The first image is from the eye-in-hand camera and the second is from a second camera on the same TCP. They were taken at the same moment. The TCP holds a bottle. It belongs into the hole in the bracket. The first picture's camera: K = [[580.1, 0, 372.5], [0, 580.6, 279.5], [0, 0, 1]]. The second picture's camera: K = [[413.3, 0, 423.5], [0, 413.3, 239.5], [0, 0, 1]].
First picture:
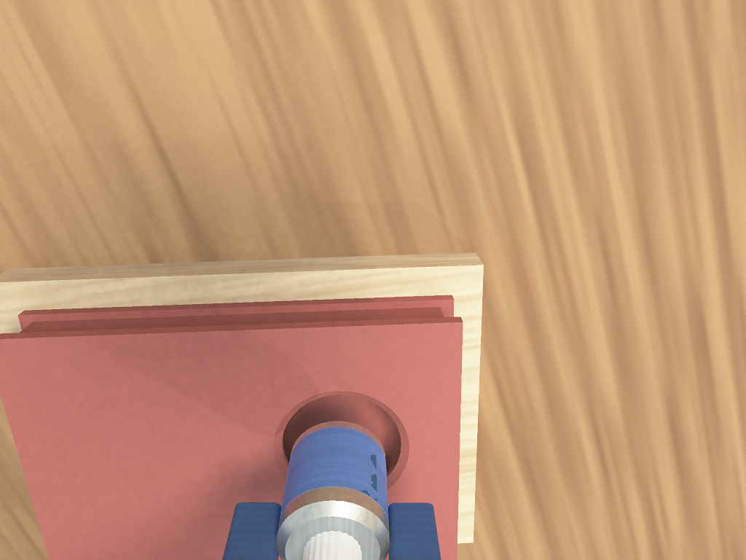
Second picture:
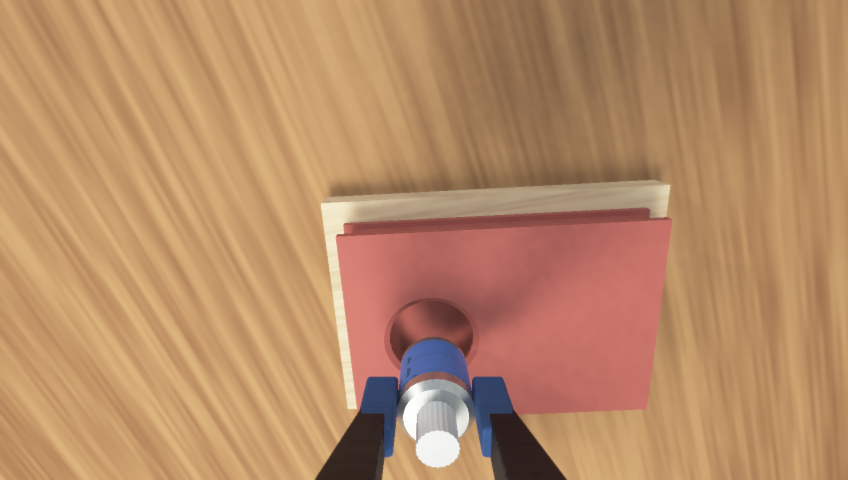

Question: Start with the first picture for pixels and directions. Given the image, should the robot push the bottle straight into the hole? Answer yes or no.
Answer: No. Tilt the bottle's back end 3° to the near side, pivoting on its leading end. Move the bottle 4.3 mm to the far side. Then slide it straight in.
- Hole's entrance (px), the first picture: [341, 450]
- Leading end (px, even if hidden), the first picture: [338, 454]
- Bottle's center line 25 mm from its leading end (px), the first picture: [333, 536]
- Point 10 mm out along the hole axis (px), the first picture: [340, 475]
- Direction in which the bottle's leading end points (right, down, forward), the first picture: [-0.01, -0.40, 0.92]
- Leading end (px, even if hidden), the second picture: [433, 363]
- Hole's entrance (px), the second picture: [431, 340]
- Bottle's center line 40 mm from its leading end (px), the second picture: [437, 446]
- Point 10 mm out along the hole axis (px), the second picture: [432, 356]
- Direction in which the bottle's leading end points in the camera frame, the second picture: [-0.01, -0.26, 0.97]
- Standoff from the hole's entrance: 7.5 mm
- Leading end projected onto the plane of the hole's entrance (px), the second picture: [432, 351]
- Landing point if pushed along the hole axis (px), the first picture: [339, 435]
